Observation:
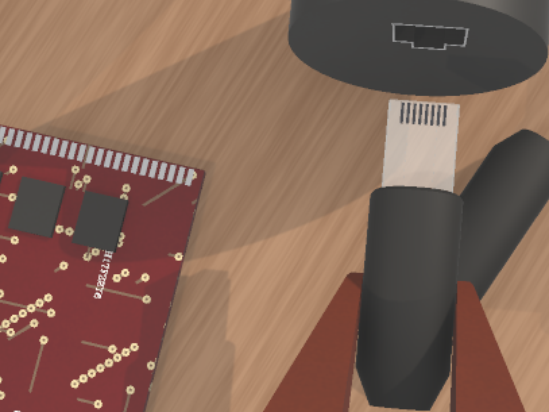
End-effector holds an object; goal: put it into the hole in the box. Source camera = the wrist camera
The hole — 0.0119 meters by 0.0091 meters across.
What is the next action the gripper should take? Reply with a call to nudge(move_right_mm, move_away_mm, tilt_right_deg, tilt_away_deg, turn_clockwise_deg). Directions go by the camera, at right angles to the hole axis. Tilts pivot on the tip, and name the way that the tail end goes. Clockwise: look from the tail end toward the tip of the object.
nudge(0.0, 0.0, 0, 0, 0)
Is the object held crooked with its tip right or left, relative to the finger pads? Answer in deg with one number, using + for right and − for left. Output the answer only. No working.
0
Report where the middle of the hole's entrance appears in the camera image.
(429, 35)
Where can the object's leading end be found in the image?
(424, 107)
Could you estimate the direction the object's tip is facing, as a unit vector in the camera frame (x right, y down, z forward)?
[0.08, -0.99, 0.09]
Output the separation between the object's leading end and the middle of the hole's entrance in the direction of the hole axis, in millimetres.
13
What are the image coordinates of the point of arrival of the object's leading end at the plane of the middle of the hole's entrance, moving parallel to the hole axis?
(429, 35)
